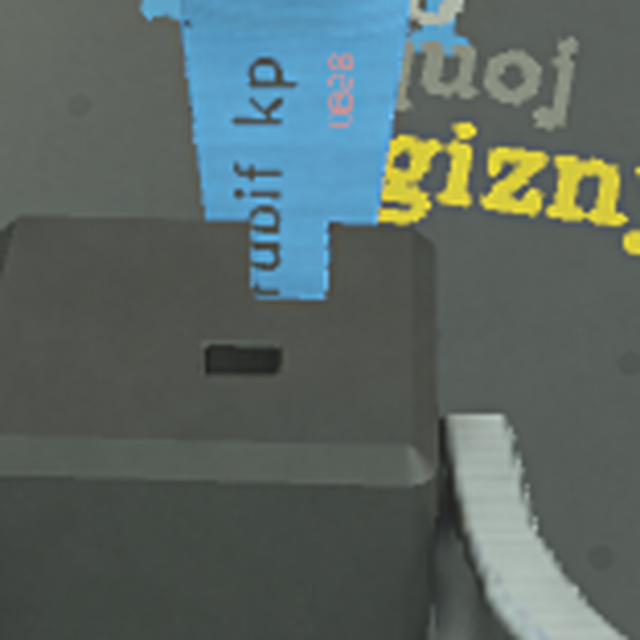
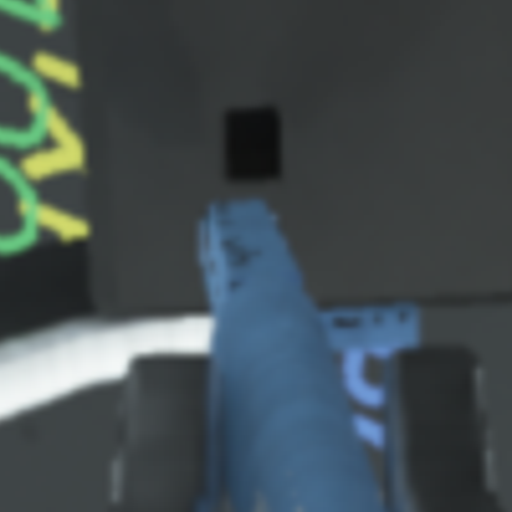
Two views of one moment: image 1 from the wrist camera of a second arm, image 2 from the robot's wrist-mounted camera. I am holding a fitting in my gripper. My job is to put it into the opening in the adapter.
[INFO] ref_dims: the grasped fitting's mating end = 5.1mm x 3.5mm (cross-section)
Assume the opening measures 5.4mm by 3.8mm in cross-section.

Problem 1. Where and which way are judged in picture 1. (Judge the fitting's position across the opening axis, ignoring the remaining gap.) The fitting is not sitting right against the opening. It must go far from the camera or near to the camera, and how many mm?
Far from the camera, by 2.4 mm.
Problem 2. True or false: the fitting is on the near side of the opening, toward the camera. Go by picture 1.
True
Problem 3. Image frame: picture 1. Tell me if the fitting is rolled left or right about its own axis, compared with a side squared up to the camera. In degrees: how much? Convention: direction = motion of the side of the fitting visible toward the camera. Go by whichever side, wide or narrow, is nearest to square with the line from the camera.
left, 2°
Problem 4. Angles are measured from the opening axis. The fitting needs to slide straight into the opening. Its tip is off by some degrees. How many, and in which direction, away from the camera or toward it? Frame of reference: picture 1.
5 degrees, toward the camera.
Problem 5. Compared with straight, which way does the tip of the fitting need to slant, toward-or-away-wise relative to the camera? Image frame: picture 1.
Away from the camera
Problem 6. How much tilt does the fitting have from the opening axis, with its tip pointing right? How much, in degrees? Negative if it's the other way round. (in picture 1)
0
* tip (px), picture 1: (290, 286)
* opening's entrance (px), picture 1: (240, 357)
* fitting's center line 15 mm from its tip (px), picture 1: (293, 80)
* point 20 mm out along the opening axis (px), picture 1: (238, 106)
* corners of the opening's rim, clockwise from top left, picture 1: (204, 341), (279, 343), (277, 374), (200, 372)
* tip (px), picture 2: (228, 242)
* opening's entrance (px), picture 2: (253, 146)
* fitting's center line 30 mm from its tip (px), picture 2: (292, 462)
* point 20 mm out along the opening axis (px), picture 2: (269, 275)
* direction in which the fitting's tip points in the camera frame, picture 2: [-0.14, -0.52, 0.84]
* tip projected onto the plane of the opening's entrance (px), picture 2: (223, 195)
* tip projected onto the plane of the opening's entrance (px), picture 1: (290, 377)
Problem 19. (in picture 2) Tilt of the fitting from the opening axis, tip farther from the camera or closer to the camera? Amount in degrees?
closer, 1°
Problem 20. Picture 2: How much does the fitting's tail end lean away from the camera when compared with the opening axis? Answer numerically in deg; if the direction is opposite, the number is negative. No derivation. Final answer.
1
